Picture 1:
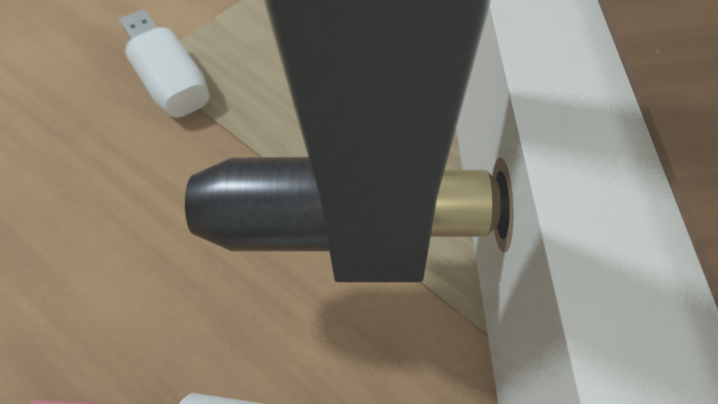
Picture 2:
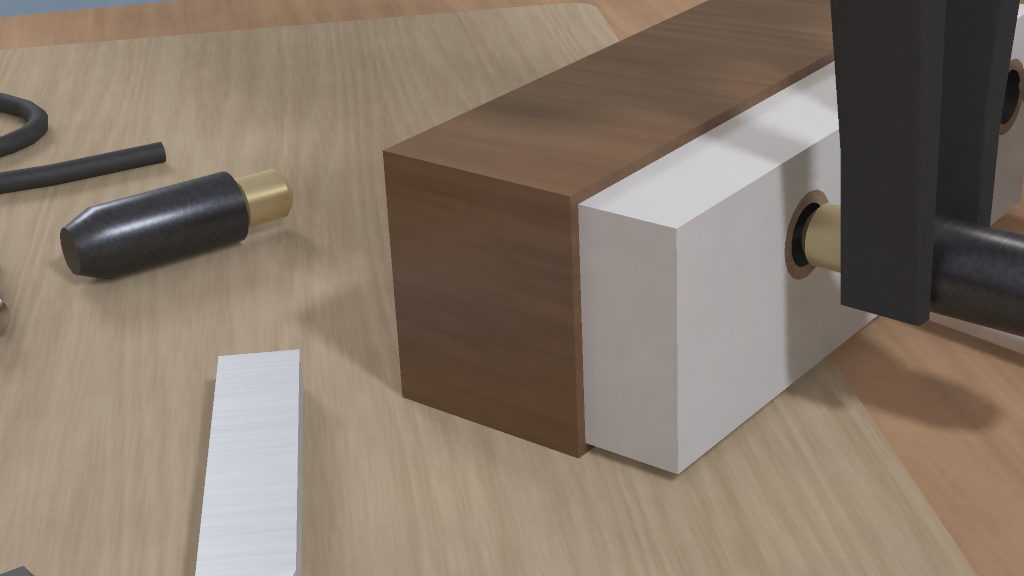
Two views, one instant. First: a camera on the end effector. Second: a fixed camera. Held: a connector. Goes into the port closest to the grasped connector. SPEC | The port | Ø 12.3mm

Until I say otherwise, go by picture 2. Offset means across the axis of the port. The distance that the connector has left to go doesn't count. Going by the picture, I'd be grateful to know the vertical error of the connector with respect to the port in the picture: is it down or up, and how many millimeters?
Up, 0.7 mm
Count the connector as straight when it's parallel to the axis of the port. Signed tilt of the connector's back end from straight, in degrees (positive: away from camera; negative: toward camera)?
-2°
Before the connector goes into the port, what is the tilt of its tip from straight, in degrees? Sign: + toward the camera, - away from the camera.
-2°
